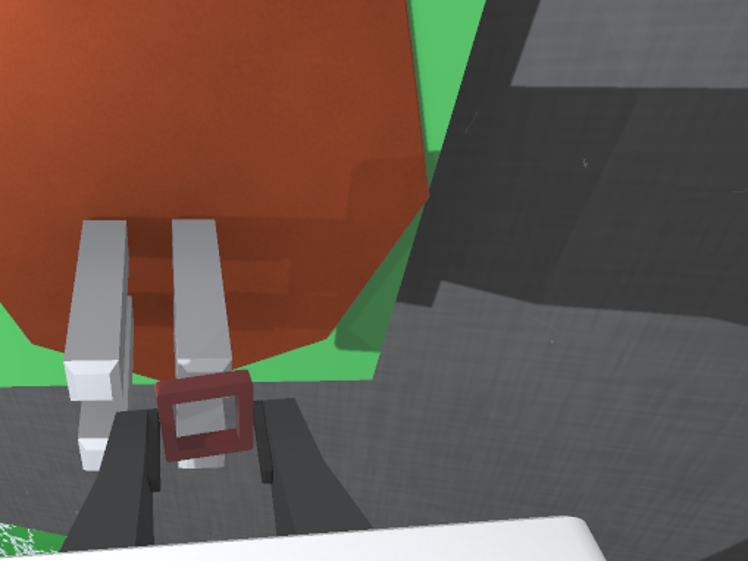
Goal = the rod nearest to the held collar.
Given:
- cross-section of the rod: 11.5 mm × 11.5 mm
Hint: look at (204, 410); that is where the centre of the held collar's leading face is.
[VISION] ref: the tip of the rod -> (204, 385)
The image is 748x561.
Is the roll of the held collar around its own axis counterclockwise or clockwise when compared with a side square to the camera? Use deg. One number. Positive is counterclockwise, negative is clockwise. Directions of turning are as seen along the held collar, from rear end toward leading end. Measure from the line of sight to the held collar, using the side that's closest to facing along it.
-6
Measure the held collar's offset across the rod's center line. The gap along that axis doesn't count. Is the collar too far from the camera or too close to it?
Too far from the camera, by 4.1 mm.
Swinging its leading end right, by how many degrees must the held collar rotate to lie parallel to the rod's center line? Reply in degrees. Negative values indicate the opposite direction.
+6
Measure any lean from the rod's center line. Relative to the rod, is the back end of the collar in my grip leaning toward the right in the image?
Yes
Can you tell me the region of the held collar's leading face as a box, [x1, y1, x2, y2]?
[153, 367, 249, 448]
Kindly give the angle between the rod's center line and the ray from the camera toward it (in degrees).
42
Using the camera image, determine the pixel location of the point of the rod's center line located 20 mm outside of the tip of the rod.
(210, 455)
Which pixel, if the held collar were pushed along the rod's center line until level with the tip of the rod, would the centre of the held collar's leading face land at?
(203, 399)
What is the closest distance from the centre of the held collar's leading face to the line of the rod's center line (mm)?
4.2
